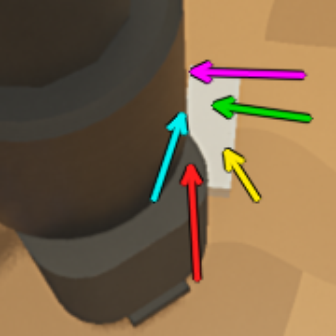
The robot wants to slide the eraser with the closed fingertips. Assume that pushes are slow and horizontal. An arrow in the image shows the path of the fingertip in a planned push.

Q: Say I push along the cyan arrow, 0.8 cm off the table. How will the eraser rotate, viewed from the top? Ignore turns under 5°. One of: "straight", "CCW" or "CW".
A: straight
